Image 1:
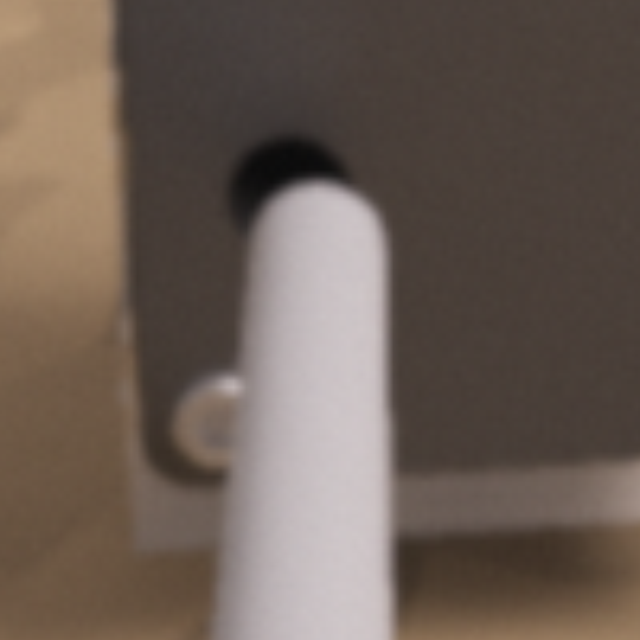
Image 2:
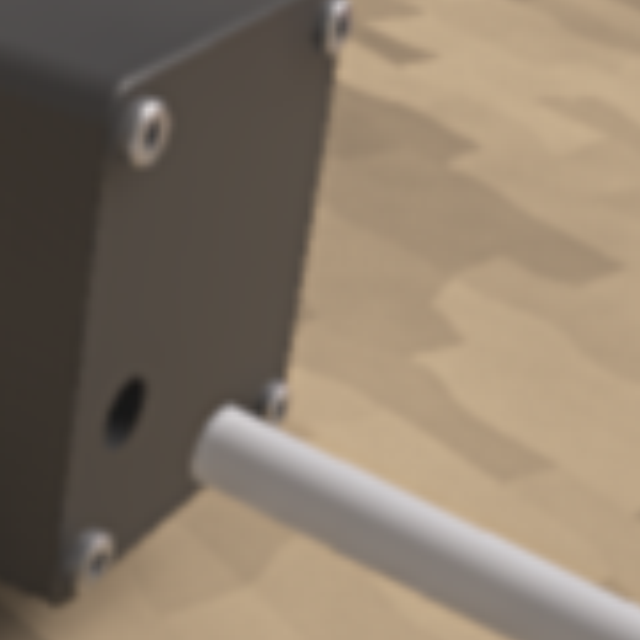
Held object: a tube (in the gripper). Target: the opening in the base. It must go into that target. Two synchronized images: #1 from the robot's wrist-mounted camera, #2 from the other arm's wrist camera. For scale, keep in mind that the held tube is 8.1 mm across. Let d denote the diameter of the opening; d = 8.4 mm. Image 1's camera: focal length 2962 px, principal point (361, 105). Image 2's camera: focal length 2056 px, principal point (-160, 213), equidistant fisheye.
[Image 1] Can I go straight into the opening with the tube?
No. Tilt the tube's rear end 6 deg right, pivoting on its tip. Shift the tube 0.9 mm left. Then guide it straight in.
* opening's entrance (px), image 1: (289, 196)
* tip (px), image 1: (317, 247)
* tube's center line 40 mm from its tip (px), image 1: (306, 533)
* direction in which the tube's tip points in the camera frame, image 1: [0.00, -0.31, 0.95]
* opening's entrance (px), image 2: (124, 413)
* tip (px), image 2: (216, 445)
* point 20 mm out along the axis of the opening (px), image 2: (295, 483)
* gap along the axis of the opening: 10.3 mm
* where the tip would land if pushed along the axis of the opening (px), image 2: (129, 410)
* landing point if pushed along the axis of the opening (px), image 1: (304, 195)

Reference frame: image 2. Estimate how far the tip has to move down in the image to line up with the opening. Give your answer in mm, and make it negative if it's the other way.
0.5
